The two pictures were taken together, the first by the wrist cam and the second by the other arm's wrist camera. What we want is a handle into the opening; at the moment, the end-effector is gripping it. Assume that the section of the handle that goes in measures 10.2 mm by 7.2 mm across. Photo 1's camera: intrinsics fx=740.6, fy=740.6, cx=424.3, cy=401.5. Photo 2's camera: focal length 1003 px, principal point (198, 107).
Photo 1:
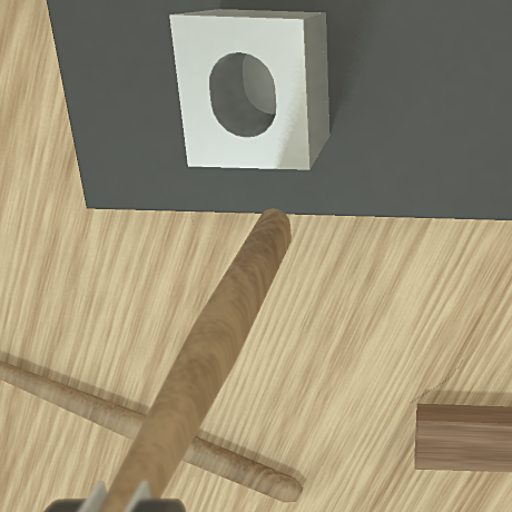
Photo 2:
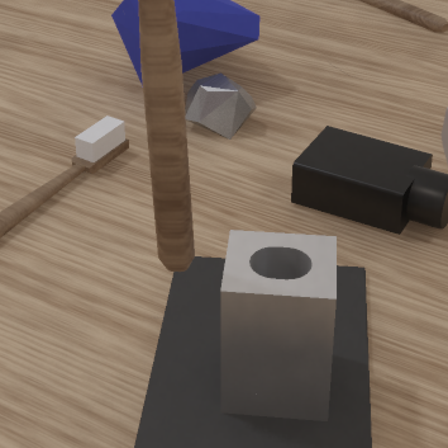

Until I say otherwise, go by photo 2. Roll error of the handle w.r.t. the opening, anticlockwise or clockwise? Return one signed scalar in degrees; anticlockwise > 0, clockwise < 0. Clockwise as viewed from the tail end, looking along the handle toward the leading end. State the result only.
1.8
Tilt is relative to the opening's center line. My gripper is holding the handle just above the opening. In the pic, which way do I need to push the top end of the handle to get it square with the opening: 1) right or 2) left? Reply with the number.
1
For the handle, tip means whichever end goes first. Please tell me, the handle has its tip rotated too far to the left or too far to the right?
Too far to the right.
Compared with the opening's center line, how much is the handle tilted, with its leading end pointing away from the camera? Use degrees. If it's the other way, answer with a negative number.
-0.9
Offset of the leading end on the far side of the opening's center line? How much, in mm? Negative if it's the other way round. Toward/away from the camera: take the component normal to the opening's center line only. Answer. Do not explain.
-3
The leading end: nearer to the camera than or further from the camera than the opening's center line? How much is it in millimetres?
3 mm nearer
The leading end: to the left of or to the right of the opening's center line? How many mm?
28 mm left
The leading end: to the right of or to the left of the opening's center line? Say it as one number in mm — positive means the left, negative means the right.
28
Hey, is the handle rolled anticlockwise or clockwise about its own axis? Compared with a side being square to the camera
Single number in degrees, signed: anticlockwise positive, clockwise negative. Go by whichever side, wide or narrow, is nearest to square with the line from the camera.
-9.1
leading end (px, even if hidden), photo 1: (278, 224)
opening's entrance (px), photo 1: (243, 96)
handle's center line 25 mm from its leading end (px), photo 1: (257, 263)
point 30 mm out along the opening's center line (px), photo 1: (209, 117)
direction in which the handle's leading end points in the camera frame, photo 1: [0.00, -0.53, 0.85]
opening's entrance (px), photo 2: (280, 262)
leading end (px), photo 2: (177, 267)
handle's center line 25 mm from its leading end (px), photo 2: (171, 190)
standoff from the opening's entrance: 1 mm
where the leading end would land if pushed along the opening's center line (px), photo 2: (177, 269)
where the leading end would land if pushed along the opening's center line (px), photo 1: (279, 223)
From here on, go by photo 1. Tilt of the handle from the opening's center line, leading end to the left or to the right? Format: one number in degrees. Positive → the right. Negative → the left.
0.8
